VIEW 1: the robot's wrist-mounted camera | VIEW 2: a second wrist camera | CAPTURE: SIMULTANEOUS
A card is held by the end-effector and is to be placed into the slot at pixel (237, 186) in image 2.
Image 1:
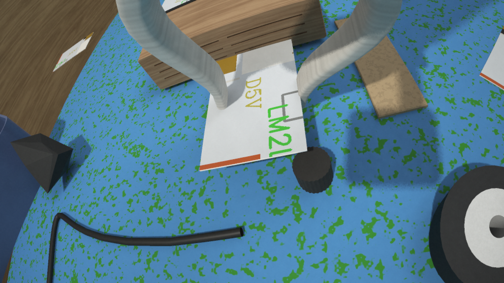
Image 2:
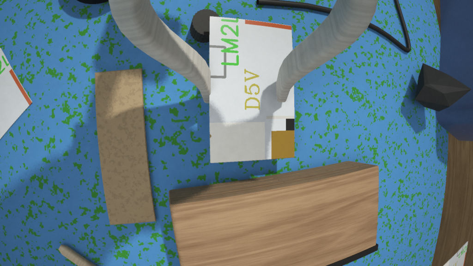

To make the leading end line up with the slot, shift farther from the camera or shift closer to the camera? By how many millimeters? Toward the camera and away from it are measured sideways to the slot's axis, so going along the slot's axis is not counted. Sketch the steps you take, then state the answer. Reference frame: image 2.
Image 2: leading end at (254, 160), slot at (237, 186)
Image 1: leading end at (252, 50), slot at (267, 34)
Let g be the gap along the axis, d the offset away from image 2's camera, and s the offset to the right in image 2
s ≈ 11.8 mm
In image 2 it looks 14.8 mm out along the axis: 0.97 g + 0.24 d - 0.01 s = 14.8
In image 1 it looks 8.9 mm out along the axis: 0.55 g + 0.82 d - 0.13 s = 8.9
Solving: g = 14.7 mm, d = 2.9 mm
Final answer: 2.9 mm closer
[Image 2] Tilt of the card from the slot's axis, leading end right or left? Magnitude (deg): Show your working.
Leading end at (254, 160)
50 mm back along its center line: (253, 76)
If it were straight, that would be at (246, 77)
The difference has a component of 6.9 px right
At about 1.67 px/mm, that's 6.9 / 1.67 = 4.1 mm
Its tail end leans asin(4.1 / 50) = 5° that way, so its leading end points left
Final answer: 5° left
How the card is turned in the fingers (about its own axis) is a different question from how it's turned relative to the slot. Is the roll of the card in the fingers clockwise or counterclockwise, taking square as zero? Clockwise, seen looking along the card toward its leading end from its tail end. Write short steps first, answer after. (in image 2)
Across its leading end, its midline runs from (212, 162) to (292, 157)
Square in the fingers, that would run from (212, 160) to (296, 159)
So it's rolled about 19° counterclockwise
Final answer: counterclockwise
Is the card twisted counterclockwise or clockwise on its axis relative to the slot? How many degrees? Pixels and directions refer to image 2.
2° counterclockwise
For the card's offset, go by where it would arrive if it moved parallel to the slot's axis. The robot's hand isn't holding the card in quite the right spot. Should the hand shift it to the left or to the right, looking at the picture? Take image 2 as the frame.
It should shift it to the left.
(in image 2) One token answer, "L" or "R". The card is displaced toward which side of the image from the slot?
R
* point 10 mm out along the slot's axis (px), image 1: (269, 42)
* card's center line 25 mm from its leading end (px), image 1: (251, 74)
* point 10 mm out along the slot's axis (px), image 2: (235, 170)
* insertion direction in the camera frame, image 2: [0.09, 0.99, 0.04]
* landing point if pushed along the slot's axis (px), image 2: (256, 184)
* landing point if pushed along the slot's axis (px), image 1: (250, 38)
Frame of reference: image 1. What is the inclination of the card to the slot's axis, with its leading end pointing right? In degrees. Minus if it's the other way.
5
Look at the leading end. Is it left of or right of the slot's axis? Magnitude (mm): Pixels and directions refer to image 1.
12.0 mm left
